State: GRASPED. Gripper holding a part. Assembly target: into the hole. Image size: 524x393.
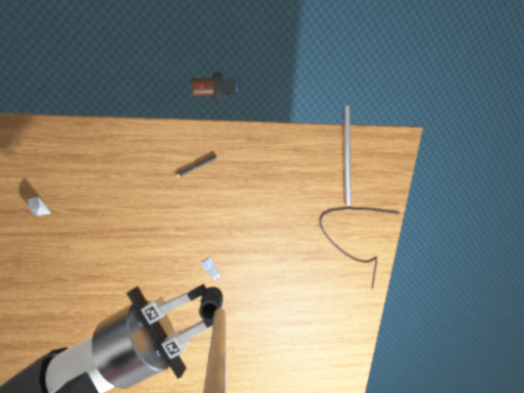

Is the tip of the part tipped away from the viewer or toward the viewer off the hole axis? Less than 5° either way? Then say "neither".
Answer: neither
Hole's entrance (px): [209, 311]
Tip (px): [220, 314]
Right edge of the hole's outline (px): [217, 312]
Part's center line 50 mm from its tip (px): [218, 336]
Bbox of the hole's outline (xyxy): [201, 303, 217, 319]
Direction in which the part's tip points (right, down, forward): [0.02, 0.00, 1.00]
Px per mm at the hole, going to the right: 1.2
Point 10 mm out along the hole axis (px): [209, 314]

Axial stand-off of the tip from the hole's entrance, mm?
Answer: Hard to tell at this size: probably 0 to 19 mm. A closer look would help.
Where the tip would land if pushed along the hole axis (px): [220, 310]
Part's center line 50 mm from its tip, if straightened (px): [218, 336]
